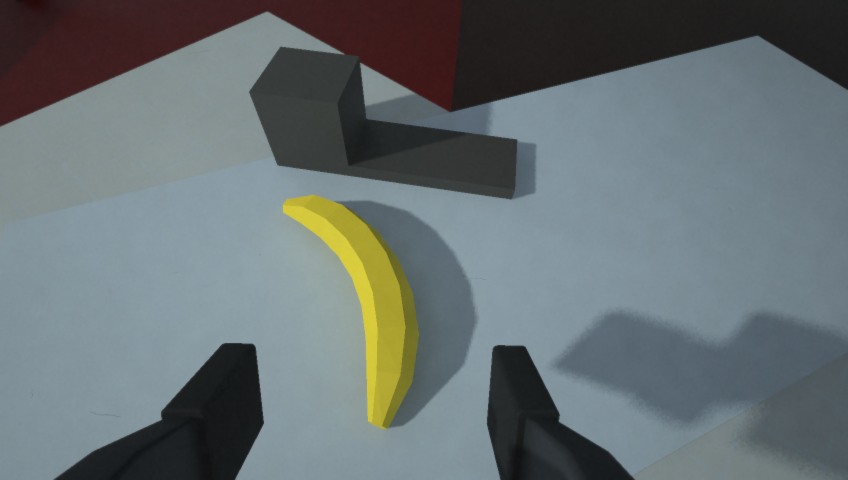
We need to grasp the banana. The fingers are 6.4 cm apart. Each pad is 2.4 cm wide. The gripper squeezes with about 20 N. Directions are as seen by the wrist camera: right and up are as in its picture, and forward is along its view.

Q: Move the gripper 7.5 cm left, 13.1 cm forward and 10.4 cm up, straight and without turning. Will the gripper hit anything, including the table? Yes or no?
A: Yes
